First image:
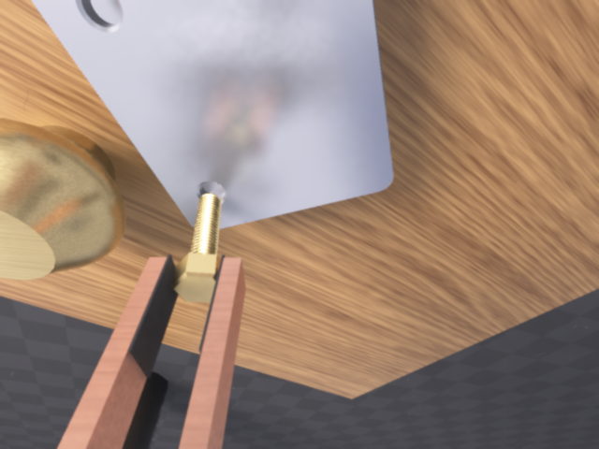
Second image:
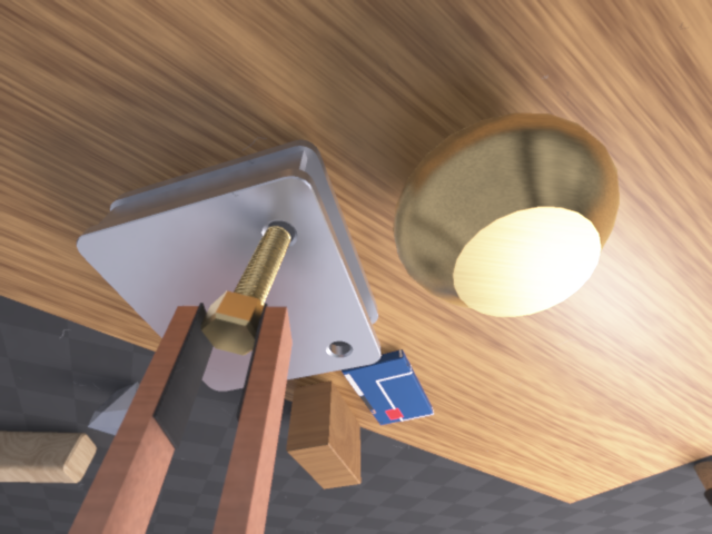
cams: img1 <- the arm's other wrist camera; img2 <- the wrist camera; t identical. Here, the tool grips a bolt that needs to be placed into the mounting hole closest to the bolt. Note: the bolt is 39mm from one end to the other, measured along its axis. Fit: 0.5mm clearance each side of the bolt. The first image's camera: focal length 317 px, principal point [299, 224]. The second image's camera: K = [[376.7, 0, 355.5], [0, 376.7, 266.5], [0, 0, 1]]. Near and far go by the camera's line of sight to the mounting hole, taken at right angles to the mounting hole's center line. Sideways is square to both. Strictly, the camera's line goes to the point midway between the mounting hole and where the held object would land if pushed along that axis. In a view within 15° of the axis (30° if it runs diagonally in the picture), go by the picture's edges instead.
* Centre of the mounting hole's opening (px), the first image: [211, 193]
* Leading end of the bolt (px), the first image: [210, 201]
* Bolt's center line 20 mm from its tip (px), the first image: [205, 241]
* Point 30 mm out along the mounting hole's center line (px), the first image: [190, 255]
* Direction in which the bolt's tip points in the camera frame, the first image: [-0.13, -0.66, 0.74]
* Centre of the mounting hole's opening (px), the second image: [279, 234]
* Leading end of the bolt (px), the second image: [277, 236]
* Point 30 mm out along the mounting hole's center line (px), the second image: [261, 304]
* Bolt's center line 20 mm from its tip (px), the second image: [256, 281]
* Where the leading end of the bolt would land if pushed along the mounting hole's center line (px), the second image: [279, 230]
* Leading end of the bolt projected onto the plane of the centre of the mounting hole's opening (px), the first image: [212, 196]
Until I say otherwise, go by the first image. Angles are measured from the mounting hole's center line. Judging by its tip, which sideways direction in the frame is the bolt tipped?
Left
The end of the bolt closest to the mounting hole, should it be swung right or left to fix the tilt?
It should be swung right.
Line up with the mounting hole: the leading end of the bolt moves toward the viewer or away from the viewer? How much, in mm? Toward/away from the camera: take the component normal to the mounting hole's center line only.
Toward, 1.3 mm
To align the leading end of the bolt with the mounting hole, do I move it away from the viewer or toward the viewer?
Toward
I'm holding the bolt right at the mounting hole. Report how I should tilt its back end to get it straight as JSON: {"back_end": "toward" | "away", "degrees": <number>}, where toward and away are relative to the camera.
{"back_end": "away", "degrees": 3}
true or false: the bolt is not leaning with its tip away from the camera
false
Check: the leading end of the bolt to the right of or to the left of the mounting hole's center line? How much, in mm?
Right, 0.6 mm
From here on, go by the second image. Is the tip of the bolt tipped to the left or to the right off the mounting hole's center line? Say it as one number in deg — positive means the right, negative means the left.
6
